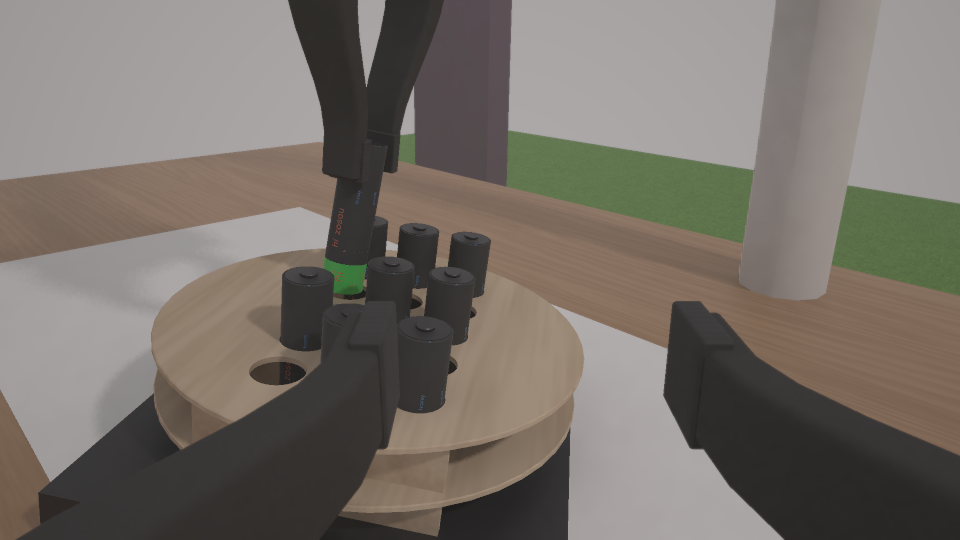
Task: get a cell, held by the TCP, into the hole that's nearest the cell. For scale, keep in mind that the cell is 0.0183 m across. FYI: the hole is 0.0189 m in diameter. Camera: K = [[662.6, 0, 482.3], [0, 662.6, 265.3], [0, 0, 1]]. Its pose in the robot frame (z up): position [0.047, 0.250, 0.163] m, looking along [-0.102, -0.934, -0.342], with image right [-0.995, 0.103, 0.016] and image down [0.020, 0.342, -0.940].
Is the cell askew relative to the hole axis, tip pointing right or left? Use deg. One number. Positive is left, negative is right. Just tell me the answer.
6

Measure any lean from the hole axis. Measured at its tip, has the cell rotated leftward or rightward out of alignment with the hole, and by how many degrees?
Leftward, 6°

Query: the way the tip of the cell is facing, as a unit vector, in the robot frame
[0.20, 0.08, -0.98]

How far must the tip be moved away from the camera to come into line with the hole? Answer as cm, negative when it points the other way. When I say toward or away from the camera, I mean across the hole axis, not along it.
0.02

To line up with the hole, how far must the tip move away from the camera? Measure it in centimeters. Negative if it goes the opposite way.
0.02

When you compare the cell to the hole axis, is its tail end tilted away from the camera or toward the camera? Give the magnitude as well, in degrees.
6° away

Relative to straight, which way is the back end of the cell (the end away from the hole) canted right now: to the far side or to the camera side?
Far side

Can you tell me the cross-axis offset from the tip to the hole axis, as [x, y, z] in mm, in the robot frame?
[-2.9, -0.4, -0.3]

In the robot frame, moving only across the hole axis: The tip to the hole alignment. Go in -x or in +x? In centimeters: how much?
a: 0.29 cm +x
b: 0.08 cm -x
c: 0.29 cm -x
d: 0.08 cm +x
c

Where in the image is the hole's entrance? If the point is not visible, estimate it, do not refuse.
(348, 290)

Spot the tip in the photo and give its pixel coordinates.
(341, 287)

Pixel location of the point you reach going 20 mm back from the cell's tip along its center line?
(348, 244)

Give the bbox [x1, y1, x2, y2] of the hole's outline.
[326, 282, 369, 299]

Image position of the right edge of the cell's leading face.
(362, 290)

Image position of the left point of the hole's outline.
(326, 289)

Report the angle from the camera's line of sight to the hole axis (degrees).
66

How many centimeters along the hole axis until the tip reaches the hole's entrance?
0.13 cm

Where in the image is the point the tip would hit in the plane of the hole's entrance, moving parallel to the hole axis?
(341, 290)

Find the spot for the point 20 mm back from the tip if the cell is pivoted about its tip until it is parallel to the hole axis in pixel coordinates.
(343, 245)

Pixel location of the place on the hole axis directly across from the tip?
(348, 288)

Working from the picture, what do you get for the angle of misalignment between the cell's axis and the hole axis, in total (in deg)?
8
